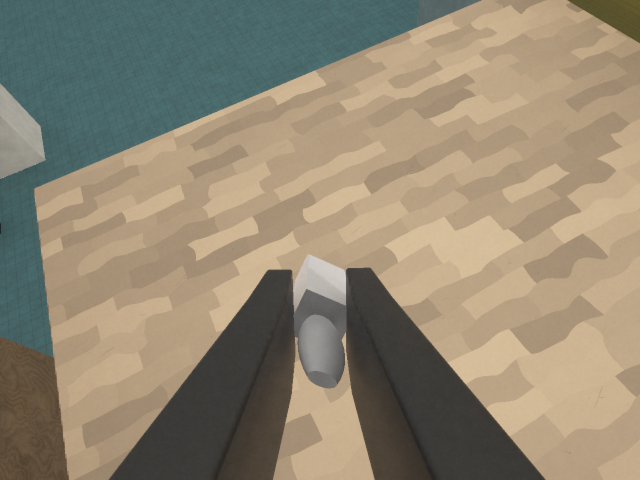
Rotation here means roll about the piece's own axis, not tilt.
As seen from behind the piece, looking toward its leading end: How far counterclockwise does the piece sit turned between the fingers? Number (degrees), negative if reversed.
-26

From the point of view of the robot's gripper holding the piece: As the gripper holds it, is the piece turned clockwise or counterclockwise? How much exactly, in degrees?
clockwise, 26°

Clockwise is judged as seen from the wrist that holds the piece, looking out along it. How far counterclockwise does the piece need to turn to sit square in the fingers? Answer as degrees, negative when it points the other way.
26
